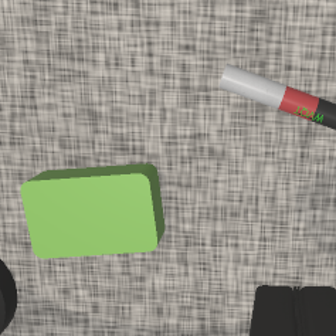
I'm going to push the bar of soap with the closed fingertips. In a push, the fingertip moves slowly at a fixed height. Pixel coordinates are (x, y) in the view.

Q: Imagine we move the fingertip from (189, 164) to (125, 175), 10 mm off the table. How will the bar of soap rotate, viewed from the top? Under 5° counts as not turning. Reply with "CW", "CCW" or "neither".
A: CCW
